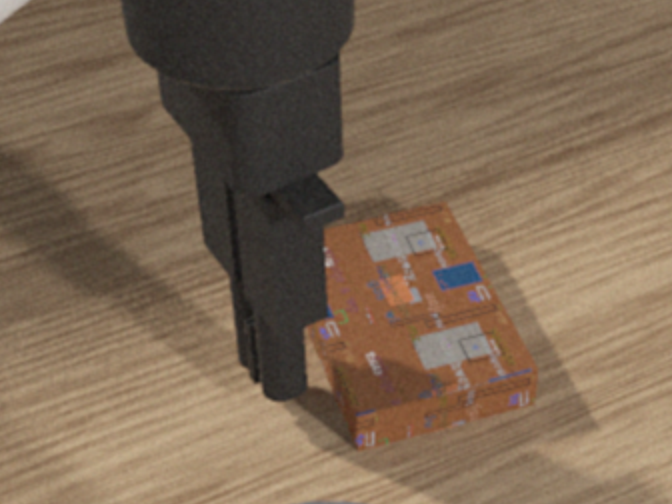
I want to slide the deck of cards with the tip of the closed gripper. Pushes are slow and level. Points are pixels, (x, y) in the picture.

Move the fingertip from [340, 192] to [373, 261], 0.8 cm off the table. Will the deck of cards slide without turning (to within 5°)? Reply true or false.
true
